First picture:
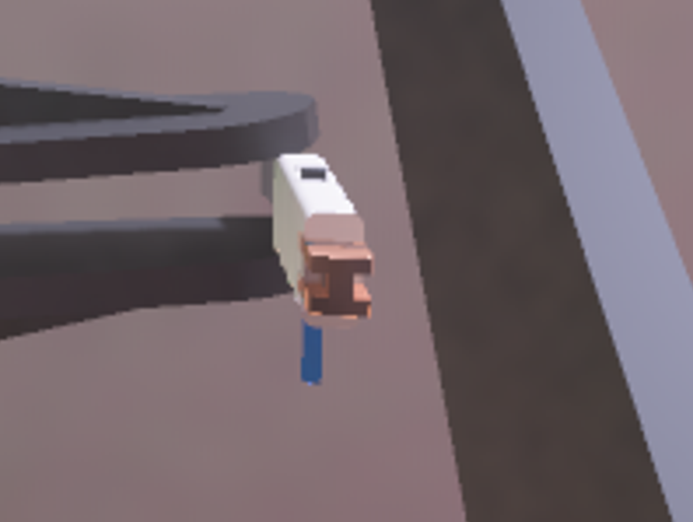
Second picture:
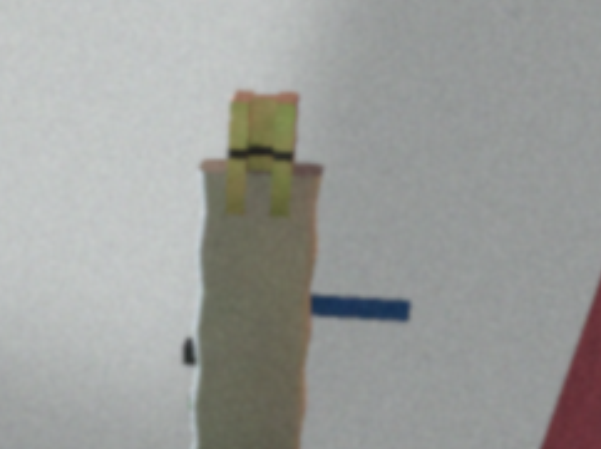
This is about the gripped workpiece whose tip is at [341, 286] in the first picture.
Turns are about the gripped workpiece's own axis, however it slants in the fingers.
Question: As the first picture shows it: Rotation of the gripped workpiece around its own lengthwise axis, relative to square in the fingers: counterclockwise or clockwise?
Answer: clockwise
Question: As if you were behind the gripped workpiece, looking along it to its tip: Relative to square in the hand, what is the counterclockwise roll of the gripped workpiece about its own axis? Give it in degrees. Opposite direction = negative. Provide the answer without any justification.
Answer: 9
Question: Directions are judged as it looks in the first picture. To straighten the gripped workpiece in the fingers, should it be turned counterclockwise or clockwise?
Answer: counterclockwise
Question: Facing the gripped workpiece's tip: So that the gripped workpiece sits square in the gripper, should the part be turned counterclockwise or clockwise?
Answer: counterclockwise
